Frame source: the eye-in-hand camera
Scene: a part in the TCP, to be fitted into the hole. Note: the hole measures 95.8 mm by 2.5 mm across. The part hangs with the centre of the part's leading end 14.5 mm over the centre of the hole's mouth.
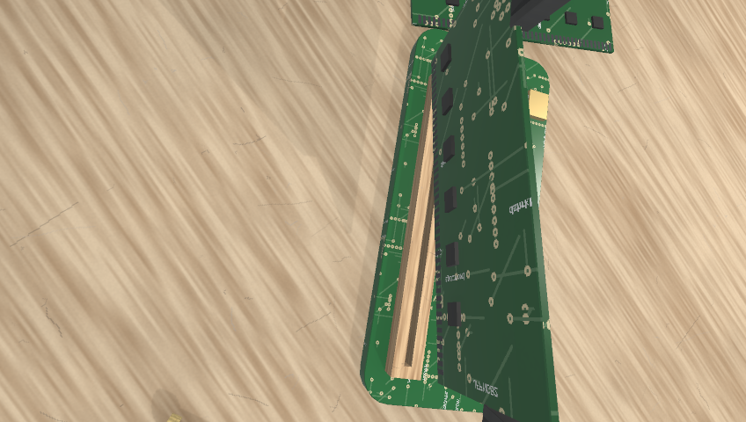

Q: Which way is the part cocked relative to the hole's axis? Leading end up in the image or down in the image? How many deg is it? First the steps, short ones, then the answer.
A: Leading end at (436, 204)
30 mm back along its center line: (489, 165)
If it were straight, that would be at (493, 182)
The difference has a component of 17.4 px up in the image
At about 4.73 px/mm, that's 17.4 / 4.73 = 3.7 mm
Its back end leans asin(3.7 / 30) = 7° that way, so its leading end points down in the image
=> down, 7°
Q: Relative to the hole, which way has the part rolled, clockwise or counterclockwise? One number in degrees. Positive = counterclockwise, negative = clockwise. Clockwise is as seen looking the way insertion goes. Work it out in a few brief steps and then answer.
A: Across its leading end, its midline runs from (433, 69) to (440, 372)
Matched to the hole, that would run from (448, 72) to (420, 371)
So it's rolled about 7° counterclockwise
=> +7
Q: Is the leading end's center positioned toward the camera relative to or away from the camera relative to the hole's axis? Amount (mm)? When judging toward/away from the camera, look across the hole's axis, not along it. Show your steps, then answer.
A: Leading end at (436, 204), hole at (429, 214)
Gap along the axis ≈ 14.5 mm
Pushed straight in, it lands at (418, 211)
Its miss has a component of 9.0 px toward the camera
Scale that way ≈ 2.85 px/mm
Offset = 9.0 / 2.85 = 3.2 mm
=> toward, 3.2 mm
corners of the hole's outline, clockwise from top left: (443, 83), (450, 85), (412, 361), (404, 360)
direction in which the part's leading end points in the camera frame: [-0.22, 0.25, 0.94]
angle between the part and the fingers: 14°
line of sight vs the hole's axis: 24°
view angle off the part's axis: 27°
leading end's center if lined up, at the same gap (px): (448, 207)
